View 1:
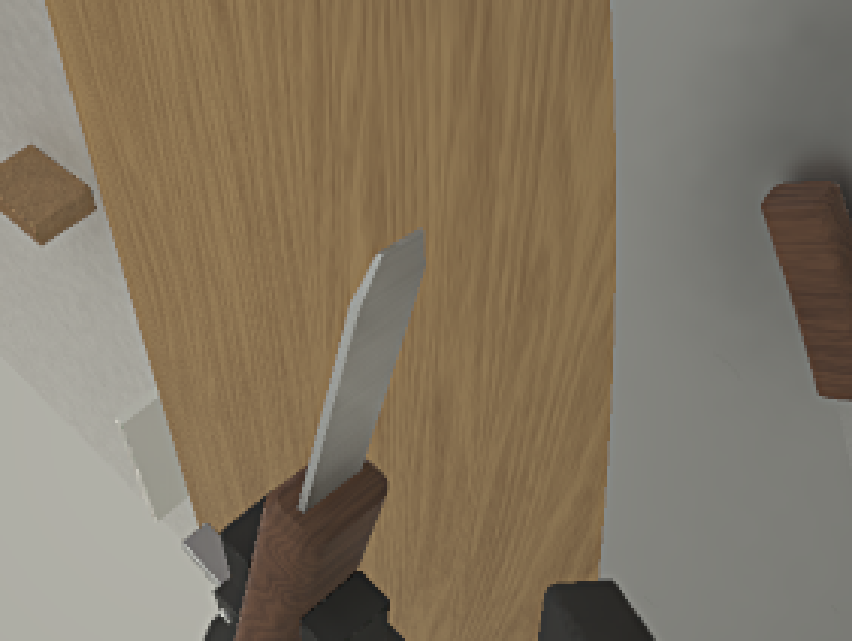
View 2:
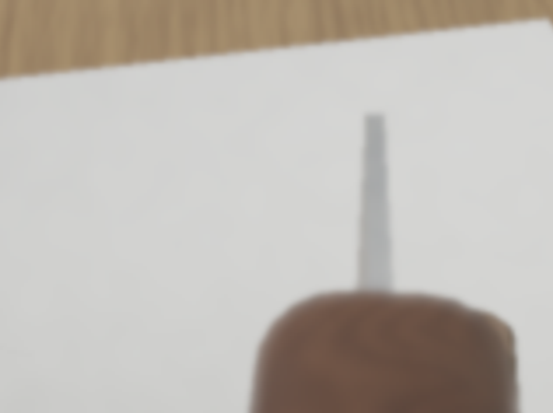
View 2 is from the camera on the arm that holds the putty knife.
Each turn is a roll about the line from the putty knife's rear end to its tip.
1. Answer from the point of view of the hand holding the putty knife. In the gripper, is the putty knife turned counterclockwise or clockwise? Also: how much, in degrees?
4° clockwise
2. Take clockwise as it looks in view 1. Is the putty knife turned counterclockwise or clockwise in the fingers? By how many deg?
4° counterclockwise
